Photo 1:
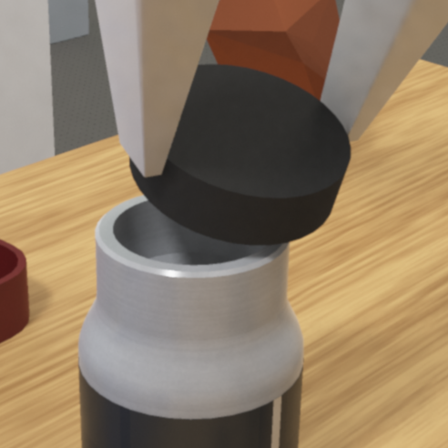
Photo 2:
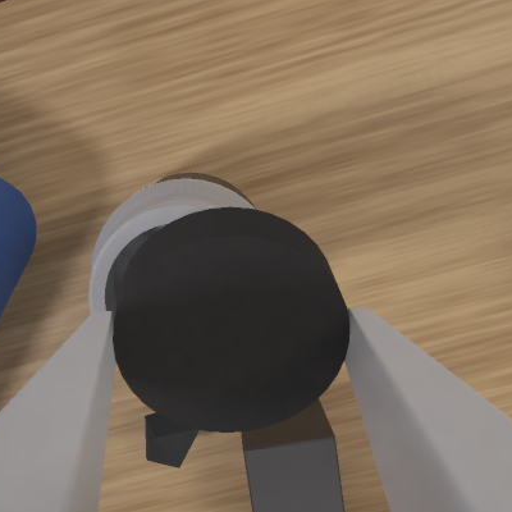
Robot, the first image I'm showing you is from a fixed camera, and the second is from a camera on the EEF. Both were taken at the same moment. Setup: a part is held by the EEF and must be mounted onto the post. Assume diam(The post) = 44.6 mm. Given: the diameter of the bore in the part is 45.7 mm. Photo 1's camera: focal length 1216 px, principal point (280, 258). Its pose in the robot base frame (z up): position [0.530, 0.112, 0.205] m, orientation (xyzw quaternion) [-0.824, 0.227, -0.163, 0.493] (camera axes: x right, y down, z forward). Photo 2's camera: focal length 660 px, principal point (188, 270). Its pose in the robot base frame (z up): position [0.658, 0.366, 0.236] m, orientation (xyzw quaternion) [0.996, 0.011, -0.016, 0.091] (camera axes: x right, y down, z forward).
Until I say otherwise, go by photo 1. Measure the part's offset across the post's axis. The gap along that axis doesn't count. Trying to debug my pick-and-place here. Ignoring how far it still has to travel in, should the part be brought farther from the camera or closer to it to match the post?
Closer
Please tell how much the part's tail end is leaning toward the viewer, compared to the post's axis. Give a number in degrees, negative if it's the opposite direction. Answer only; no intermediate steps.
14
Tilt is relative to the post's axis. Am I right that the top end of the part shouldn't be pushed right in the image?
Yes
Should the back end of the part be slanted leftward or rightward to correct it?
It should be slanted leftward.
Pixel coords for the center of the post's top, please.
(193, 227)
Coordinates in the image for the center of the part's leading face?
(233, 175)
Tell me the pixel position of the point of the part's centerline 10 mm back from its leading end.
(243, 140)
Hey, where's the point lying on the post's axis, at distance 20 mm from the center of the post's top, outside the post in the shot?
(194, 146)
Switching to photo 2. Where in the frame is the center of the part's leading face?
(227, 306)
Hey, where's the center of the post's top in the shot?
(180, 298)
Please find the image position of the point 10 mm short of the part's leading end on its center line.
(230, 332)
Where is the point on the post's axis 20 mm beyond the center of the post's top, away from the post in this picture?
(176, 320)
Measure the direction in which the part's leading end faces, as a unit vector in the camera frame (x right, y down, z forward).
[-0.01, -0.48, 0.88]
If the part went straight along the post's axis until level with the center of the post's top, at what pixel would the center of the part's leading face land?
(225, 296)
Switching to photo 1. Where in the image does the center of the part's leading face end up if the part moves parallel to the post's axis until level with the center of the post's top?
(231, 217)
